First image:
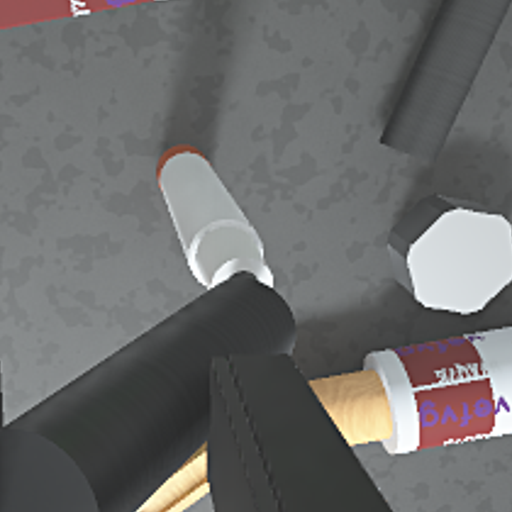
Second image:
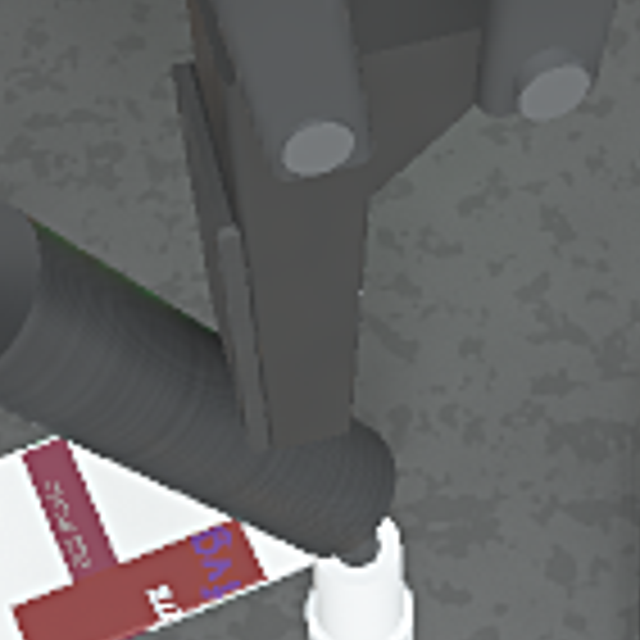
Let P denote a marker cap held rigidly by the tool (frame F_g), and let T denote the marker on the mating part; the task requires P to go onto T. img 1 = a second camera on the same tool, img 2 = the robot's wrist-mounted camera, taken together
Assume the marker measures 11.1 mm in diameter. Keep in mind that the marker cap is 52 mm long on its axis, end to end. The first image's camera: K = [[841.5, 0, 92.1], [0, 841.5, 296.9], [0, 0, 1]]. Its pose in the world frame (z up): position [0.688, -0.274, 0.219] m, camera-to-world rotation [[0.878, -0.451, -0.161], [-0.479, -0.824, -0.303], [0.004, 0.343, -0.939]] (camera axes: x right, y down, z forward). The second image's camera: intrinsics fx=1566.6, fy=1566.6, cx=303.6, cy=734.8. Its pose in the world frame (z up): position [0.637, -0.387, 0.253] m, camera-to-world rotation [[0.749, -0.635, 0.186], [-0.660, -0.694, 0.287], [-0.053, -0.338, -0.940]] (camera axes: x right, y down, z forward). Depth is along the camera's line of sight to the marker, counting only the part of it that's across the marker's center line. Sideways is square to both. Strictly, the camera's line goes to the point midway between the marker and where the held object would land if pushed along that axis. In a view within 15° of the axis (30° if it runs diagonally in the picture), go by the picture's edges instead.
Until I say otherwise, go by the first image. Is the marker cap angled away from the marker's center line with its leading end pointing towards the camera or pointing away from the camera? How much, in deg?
17 degrees away
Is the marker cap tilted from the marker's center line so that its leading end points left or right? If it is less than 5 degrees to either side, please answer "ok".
Right
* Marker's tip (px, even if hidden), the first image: (255, 312)
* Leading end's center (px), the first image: (247, 326)
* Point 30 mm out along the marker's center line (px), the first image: (304, 407)
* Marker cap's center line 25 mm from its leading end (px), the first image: (166, 392)
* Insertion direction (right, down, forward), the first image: [0.00, -0.34, 0.94]
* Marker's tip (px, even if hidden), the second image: (354, 499)
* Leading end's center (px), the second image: (337, 490)
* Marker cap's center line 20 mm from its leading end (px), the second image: (221, 427)
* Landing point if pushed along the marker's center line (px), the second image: (338, 508)
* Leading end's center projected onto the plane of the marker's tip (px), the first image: (242, 316)
